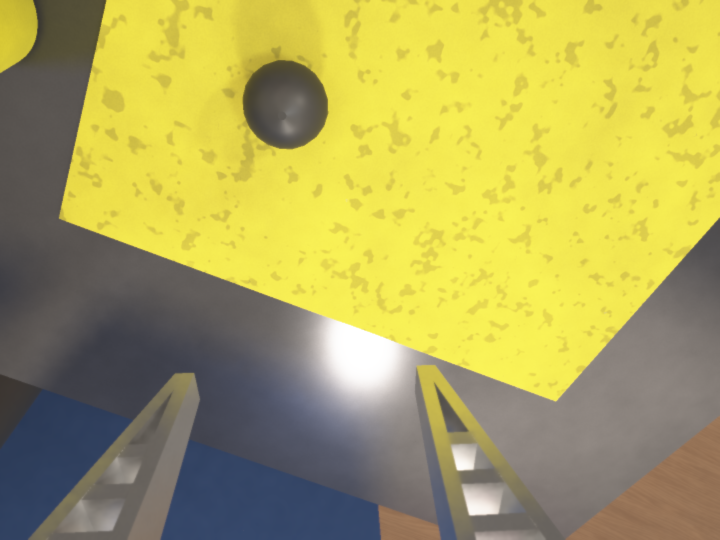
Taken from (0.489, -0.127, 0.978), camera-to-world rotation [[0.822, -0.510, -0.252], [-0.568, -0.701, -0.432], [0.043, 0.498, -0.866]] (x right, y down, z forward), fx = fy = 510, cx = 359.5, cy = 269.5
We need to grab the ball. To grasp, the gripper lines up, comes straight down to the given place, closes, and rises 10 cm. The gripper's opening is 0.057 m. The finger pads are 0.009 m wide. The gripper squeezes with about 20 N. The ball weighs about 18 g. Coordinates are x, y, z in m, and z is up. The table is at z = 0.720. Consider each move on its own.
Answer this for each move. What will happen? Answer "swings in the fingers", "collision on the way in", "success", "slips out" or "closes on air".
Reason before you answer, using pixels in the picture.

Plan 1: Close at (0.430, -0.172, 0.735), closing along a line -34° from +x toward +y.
Open fingertips: (229, 146) and (348, 144)
Their height above the table: 0.015 m
Way in: clear.
The fingers overlap it by 0.016 m from their tips.
They meet a corner or a slope.
That's too steep for friction to hold.
Answer: slips out

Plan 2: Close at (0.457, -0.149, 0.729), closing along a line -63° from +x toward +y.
Open fingertips: (247, 35) and (360, 98)
Their height above the table: 0.009 m
Way in: clear.
The fingers overlap it by 0.024 m from their tips.
They meet a corner or a slope.
That's too steep for friction to hold.
Answer: slips out
